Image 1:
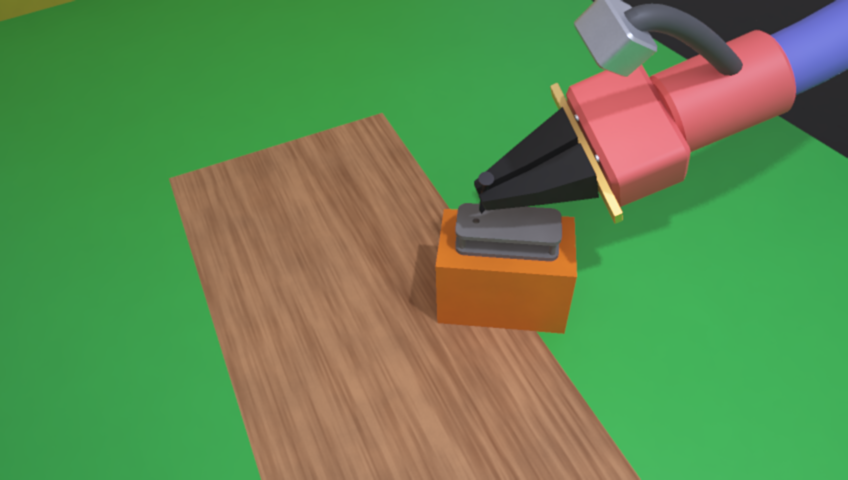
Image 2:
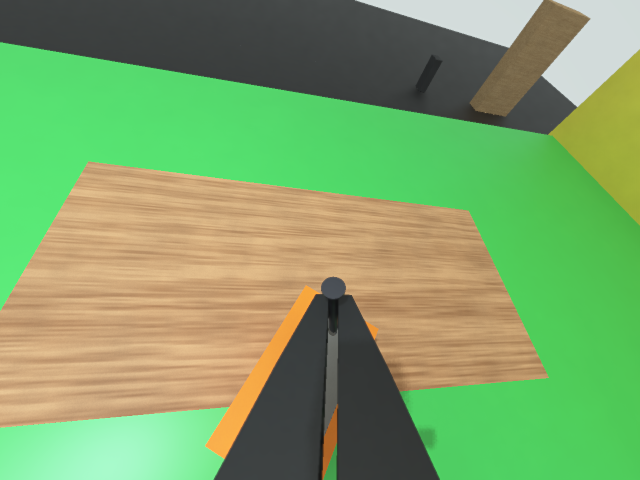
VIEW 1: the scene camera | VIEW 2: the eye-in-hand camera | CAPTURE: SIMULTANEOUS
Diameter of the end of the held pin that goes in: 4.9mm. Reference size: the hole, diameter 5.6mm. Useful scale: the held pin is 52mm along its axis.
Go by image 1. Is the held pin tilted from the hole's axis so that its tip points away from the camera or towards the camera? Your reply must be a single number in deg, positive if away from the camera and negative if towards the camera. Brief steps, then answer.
Tip at [481, 213]
50 mm back along its center line: [485, 180]
If it were straight, that would be at [483, 163]
The difference has a component of 14.2 px towards the camera
At about 0.97 px/mm, that's 14.2 / 0.97 = 14.6 mm
Its tail end leans asin(14.6 / 50) = 17° that way, so its tip points away from the camera
So: 17
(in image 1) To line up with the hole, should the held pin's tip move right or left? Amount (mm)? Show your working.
Tip at [481, 213], hole at [476, 220]
Gap along the axis ≈ 8.8 mm
Pushed straight in, it lands at [481, 221]
Its miss has a component of 5.1 px right
Scale that way ≈ 1.31 px/mm
Offset = 5.1 / 1.31 = 3.9 mm
So: Left, 3.9 mm
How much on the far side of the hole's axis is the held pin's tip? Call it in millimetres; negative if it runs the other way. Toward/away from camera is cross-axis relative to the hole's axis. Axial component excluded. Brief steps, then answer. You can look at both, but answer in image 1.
Image 1: tip at [481, 213], hole at [476, 220]
Image 2: tip at [333, 332], hole at [332, 331]
Let g be the gap along the axis, d the offset away from image 1's camera, and s the offset to the right in image 1
s ≈ 3.8 mm
In image 1 it looks 5.7 mm out along the axis: 0.69 g + 0.72 d = 5.7
In image 2 it looks 0.9 mm across the axis (down is positive): 0.94 d + 0.35 s = 0.9
Solving: g = 8.7 mm, d = -0.5 mm
So: -0.5
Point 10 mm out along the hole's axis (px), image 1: [476, 211]
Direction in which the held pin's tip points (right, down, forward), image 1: [0.02, 0.42, 0.91]
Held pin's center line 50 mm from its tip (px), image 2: [333, 290]
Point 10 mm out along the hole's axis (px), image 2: [337, 326]
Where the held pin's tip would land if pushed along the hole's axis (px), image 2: [329, 336]
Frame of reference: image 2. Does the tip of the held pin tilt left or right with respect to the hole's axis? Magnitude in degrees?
Right, 16 degrees
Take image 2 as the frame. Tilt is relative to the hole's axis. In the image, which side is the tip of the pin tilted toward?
Right
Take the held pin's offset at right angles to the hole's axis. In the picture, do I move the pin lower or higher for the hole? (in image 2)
Move it higher in the picture.
